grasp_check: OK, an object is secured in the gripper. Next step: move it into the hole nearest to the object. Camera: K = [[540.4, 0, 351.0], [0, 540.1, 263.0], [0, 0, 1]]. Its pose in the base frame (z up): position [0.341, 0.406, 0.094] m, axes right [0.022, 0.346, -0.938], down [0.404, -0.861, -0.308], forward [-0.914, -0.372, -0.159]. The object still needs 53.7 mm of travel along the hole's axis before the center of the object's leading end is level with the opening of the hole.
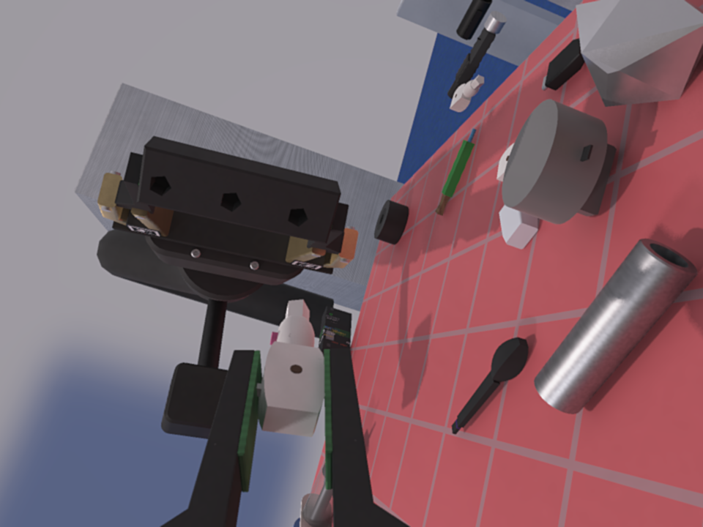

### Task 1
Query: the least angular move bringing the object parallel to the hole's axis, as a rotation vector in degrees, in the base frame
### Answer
[0, 2, 4]
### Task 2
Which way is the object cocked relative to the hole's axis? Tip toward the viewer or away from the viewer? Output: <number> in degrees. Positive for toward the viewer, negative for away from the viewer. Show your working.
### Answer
If it were straight, the object would be seen about 30° from end-on
It's seen about 34° from end-on
Its rear end leans 34 - 30 = 4° away from the viewer, so its tip points toward the viewer
So: +4
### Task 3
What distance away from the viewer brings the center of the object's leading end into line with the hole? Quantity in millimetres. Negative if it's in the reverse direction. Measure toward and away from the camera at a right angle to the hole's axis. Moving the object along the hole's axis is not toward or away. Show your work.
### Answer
Tip at [297, 308], hole at [297, 216]
Gap along the axis ≈ 53.7 mm
Pushed straight in, it lands at [294, 237]
Its miss has a component of 20.8 px away from the viewer
Scale that way ≈ 2.41 px/mm
Offset = 20.8 / 2.41 = 8.6 mm
So: -8.6
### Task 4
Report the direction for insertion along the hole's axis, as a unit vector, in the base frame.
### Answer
[-1.00, 0.00, 0.10]
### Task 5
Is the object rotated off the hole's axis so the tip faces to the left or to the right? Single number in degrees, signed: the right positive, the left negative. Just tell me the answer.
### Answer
+3
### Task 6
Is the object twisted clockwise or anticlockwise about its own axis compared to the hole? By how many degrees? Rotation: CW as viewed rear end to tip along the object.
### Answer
3 deg anticlockwise
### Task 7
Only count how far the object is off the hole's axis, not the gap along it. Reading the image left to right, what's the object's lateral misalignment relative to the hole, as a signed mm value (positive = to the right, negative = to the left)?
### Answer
-1.7 mm
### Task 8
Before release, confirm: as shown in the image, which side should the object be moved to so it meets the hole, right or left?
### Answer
Right
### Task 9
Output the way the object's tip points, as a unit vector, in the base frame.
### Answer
[-1.00, 0.07, 0.06]
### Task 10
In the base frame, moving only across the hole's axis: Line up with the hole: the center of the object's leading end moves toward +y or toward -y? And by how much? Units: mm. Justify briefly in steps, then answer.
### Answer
Move to the right ≈ 1.7 mm, along [-0.09, 0.35, -0.93]
Move away from the viewer ≈ -8.6 mm, along [-0.04, -0.94, -0.35]
y: 1.7 × 0.35 + -8.6 × -0.94 = 8.7 mm
So: 8.7 mm +y
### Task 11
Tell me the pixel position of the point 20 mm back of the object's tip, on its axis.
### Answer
[294, 349]
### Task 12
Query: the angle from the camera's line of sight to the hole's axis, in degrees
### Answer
21
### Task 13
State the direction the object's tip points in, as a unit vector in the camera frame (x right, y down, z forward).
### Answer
[-0.05, -0.48, 0.87]
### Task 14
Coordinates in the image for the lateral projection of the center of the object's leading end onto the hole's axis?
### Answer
[301, 282]
